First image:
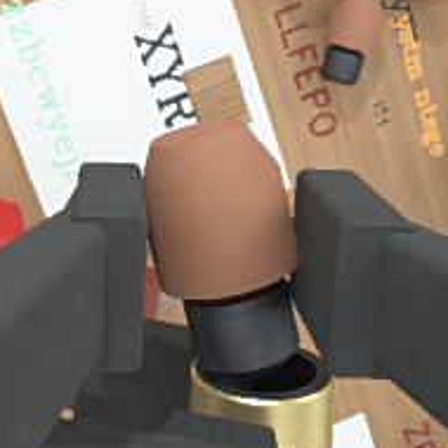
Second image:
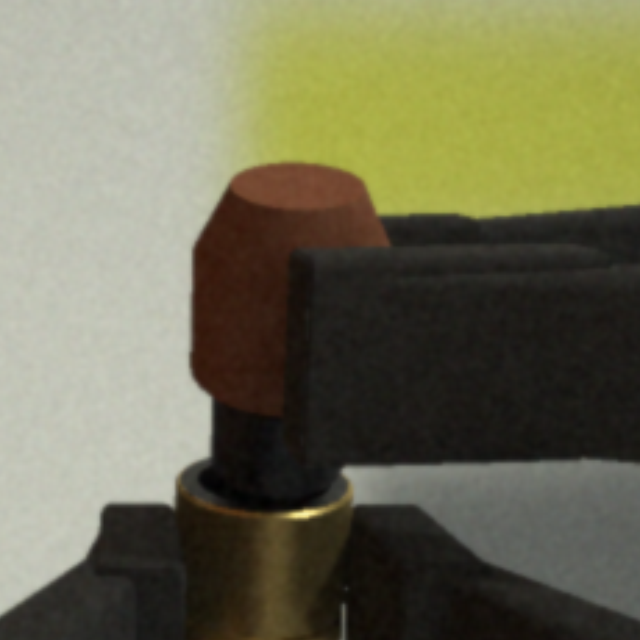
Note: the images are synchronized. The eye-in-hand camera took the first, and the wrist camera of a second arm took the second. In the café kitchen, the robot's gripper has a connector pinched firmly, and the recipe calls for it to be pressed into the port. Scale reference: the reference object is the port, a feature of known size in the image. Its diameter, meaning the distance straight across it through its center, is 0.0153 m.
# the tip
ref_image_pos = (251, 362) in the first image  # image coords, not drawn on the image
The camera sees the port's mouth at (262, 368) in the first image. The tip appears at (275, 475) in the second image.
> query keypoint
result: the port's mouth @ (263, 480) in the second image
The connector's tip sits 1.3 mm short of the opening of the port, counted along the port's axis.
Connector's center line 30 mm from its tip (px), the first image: (203, 161)
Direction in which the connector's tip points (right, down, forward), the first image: [0.24, 0.96, 0.17]
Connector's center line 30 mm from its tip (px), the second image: (294, 225)
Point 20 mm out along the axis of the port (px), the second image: (272, 310)
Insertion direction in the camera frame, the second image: [0.00, 0.94, 0.35]
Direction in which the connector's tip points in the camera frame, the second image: [0.02, 0.82, 0.57]
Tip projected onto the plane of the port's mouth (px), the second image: (274, 486)
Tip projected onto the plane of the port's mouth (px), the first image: (251, 371)
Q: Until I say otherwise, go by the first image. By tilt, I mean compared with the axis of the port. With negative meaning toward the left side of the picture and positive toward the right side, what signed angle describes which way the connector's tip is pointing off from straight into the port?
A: +14°
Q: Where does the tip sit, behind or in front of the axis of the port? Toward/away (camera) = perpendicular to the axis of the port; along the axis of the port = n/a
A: In front
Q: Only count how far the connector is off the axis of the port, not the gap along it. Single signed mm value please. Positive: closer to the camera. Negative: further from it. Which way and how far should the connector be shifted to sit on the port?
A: -1
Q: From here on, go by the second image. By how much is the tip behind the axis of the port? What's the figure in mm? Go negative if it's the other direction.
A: -2
